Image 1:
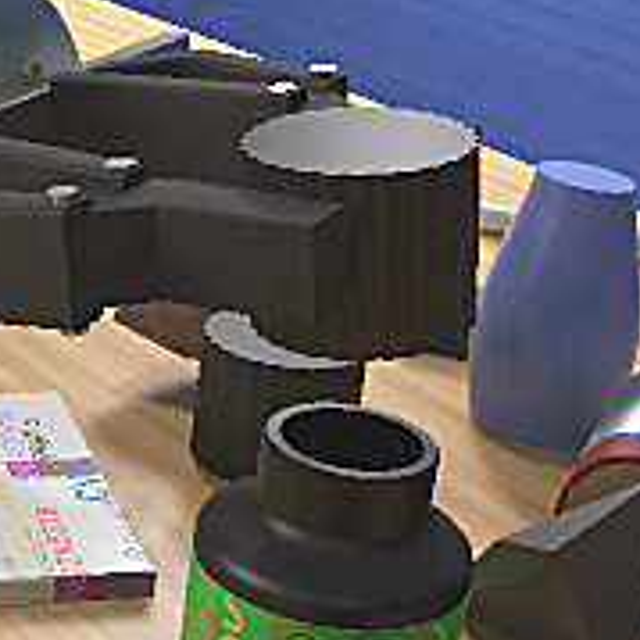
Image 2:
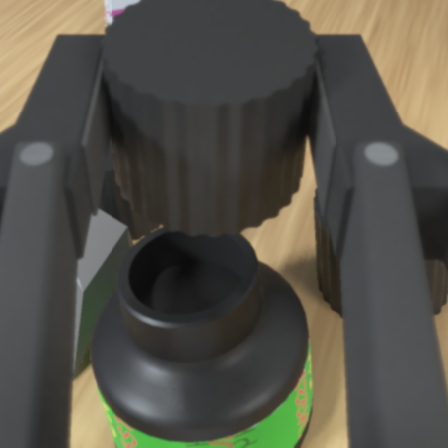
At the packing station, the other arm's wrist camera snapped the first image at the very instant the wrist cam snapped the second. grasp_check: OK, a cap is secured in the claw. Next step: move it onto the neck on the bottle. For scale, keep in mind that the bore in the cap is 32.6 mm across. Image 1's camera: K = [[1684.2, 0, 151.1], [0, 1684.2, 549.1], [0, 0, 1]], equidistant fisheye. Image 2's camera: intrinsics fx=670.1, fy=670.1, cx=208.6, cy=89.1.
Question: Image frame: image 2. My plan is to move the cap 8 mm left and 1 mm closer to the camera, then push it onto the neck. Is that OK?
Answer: Not yet. Swing the cap's tail end 6° left and 8° farther from the camera, pivoting on its lower end. Then make that move, and guide it straight on.

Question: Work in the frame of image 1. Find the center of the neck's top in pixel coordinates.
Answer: (352, 438)

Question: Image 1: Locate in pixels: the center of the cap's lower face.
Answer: (363, 315)

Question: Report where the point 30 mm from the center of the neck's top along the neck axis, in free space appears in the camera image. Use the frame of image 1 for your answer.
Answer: (378, 278)

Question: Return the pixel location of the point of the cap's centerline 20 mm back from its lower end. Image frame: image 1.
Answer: (360, 200)

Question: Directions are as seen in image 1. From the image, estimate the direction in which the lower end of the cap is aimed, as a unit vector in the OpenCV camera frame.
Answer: [0.07, 0.86, 0.50]

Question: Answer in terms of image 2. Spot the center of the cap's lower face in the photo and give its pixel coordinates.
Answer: (208, 164)

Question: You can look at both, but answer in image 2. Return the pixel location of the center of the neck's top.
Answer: (186, 267)

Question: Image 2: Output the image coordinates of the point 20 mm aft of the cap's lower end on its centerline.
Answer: (208, 85)

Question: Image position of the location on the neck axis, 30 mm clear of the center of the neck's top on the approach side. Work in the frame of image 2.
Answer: (166, 157)

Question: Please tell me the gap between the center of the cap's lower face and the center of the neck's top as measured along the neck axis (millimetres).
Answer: 26

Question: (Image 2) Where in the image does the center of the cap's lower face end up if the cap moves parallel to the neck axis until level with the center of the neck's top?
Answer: (222, 257)

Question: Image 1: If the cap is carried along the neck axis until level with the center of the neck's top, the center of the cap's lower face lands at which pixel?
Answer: (340, 456)

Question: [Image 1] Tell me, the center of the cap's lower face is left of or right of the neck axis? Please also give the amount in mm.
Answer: 2 mm left

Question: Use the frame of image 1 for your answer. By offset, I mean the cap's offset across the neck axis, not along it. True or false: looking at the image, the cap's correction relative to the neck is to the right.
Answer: True

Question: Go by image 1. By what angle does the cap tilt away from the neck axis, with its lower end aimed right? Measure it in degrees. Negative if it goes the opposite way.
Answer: 9
